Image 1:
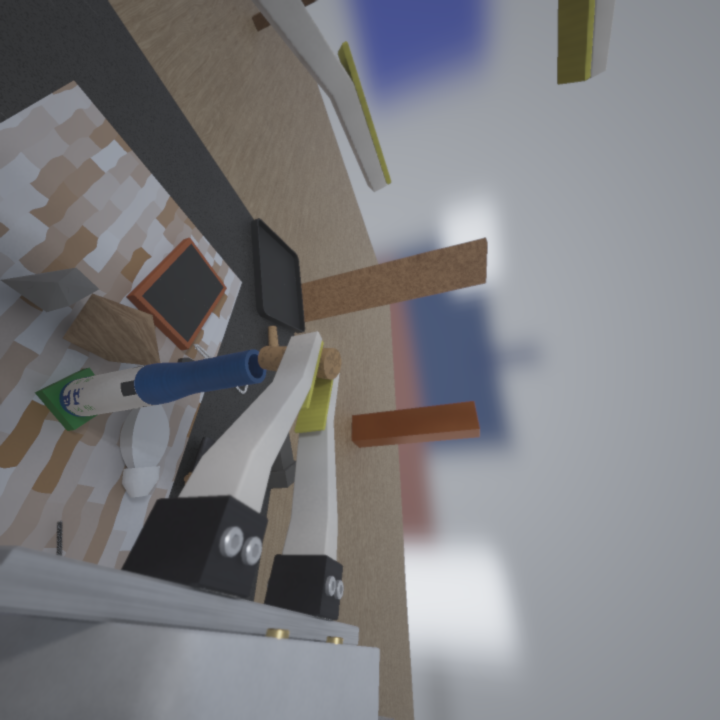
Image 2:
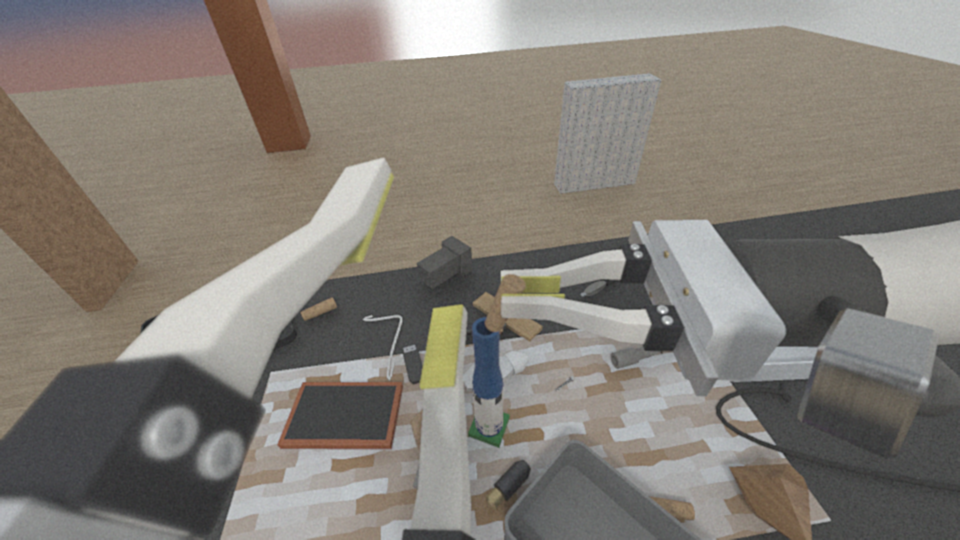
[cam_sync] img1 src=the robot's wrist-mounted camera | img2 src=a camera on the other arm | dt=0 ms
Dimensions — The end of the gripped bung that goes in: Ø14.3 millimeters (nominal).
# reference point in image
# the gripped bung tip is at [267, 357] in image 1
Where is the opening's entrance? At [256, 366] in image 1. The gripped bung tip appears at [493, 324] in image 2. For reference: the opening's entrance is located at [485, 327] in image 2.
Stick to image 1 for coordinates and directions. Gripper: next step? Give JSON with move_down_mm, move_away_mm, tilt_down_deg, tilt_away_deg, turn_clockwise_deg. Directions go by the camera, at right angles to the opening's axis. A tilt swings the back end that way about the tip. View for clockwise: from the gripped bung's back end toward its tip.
{"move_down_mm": 3.5, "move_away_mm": 11.3, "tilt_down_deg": -12, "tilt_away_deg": 14, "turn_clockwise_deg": 0}
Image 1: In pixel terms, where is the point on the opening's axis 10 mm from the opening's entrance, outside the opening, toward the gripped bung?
[270, 363]
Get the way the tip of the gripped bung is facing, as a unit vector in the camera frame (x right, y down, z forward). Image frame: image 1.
[-0.88, -0.08, 0.47]
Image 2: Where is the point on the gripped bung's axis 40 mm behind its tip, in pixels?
[512, 285]
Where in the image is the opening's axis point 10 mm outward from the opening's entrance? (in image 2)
[485, 318]
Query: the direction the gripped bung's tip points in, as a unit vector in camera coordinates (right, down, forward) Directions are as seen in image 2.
[-0.27, 0.72, 0.64]
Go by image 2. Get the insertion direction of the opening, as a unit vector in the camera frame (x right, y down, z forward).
[0.04, 0.76, 0.65]
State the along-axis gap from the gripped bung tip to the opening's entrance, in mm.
15.3 mm
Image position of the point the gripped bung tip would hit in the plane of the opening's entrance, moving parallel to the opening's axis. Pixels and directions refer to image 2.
[494, 338]
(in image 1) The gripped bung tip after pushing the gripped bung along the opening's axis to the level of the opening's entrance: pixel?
[243, 362]
